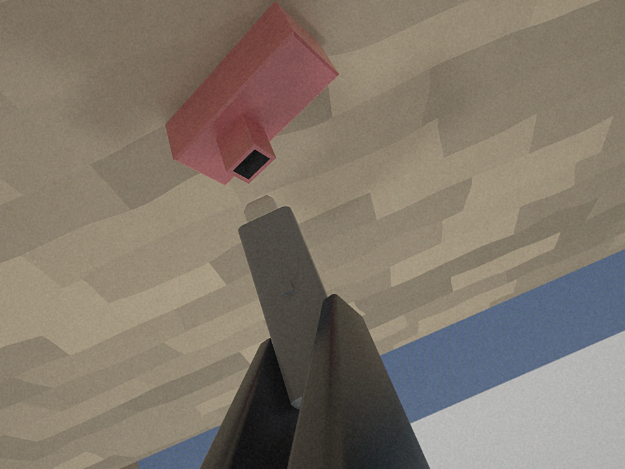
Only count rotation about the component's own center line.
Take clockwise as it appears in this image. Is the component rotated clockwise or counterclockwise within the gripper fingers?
Clockwise
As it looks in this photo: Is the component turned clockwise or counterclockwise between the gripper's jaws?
Clockwise
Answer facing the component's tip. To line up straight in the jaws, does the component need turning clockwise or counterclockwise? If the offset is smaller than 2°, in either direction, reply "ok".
Clockwise
